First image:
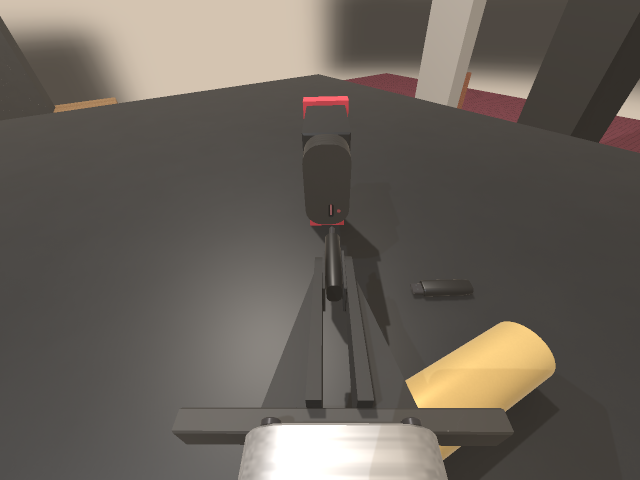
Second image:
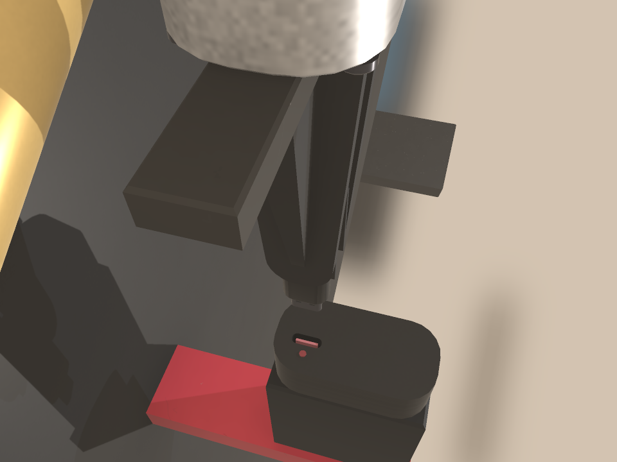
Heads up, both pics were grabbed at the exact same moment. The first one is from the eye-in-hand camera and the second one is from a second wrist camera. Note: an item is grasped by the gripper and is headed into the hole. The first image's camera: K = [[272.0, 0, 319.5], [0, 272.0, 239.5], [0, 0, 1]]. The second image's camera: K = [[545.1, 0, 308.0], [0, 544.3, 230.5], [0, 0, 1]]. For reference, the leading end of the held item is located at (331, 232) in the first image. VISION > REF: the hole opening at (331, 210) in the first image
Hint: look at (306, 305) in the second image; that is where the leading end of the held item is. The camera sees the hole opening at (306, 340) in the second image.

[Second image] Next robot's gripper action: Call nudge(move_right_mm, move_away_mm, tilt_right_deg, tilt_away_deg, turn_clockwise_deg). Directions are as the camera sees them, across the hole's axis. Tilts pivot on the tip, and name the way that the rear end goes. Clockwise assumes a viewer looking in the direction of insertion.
nudge(0.0, 0.0, 0, 0, 0)
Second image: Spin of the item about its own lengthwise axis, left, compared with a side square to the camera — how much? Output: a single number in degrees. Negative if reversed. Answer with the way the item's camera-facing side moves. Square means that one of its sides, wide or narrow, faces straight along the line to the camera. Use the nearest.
16
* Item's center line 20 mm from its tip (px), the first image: (332, 259)
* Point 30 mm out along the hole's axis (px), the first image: (332, 245)
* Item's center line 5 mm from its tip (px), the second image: (306, 295)
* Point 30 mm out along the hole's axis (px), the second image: (306, 284)
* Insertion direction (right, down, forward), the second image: [0.00, 0.62, 0.78]
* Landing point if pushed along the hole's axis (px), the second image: (306, 340)
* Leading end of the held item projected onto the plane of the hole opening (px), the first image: (331, 210)
